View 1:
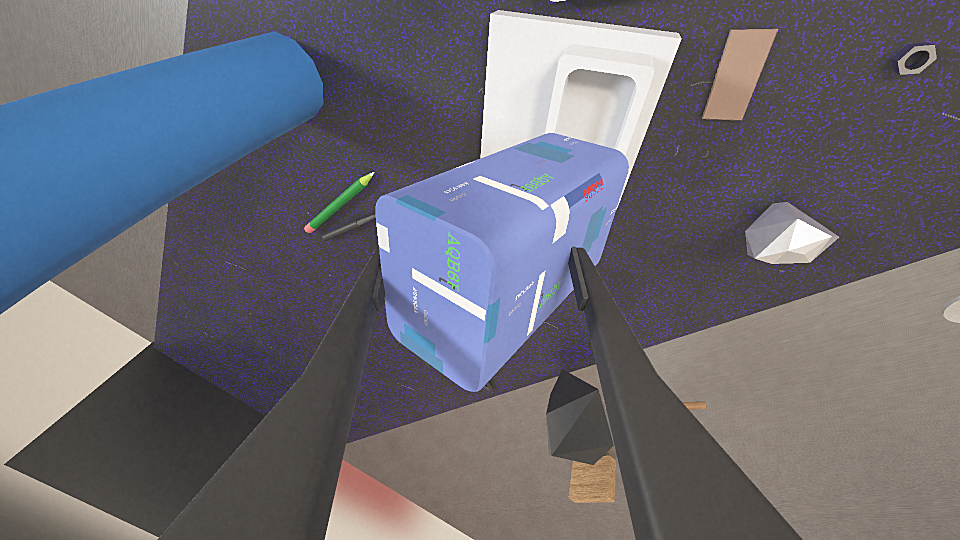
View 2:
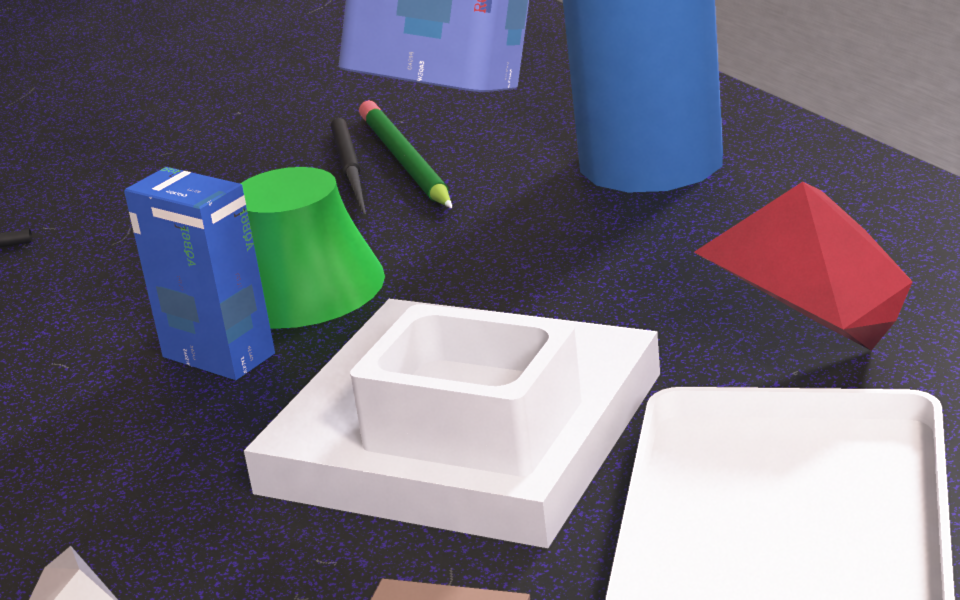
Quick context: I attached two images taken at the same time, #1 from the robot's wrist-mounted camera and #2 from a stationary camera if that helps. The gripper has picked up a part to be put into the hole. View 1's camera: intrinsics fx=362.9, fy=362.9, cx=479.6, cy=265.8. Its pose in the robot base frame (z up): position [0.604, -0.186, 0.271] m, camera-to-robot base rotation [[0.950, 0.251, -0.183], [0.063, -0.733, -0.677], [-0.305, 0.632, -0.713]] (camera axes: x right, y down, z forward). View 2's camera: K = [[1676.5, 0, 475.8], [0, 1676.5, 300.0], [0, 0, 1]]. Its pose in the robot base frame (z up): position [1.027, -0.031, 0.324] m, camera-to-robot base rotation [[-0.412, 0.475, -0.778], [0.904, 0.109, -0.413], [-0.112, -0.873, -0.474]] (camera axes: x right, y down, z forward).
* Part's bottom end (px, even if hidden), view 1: (569, 202)
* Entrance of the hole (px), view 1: (591, 120)
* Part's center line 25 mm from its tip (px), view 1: (537, 225)
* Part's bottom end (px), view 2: (428, 78)
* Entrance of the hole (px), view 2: (463, 349)
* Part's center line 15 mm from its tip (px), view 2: (434, 29)
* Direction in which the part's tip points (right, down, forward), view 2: [-0.13, 0.97, 0.21]
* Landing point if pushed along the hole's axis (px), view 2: (464, 349)
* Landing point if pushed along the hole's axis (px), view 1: (590, 119)

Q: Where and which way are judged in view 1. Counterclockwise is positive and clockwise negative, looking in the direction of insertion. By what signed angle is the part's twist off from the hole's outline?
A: +3°

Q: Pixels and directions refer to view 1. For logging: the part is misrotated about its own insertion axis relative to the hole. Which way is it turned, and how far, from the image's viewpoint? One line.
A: counterclockwise 3 degrees

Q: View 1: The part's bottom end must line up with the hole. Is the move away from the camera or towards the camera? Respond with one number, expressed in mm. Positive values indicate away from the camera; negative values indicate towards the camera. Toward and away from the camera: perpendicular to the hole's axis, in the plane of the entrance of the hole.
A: 0

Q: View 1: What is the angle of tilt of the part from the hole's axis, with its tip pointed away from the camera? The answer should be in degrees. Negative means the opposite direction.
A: +6
